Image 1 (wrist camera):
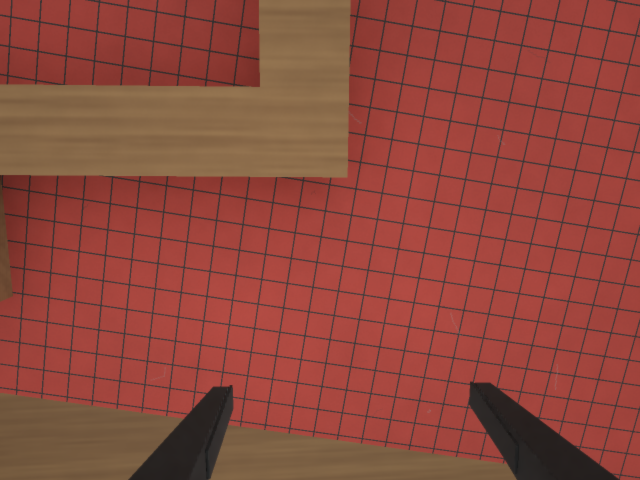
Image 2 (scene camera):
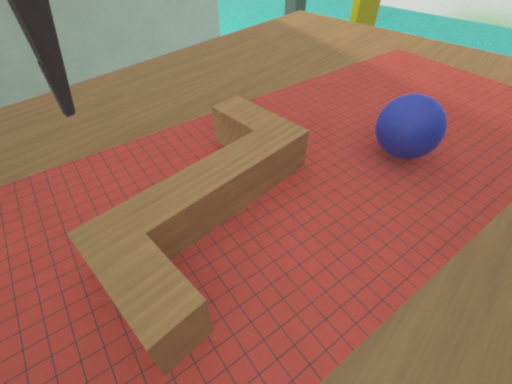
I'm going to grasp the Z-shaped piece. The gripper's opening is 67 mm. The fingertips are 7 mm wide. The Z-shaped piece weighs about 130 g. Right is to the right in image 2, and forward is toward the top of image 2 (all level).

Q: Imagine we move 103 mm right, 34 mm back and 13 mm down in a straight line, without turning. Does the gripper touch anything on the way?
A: No.
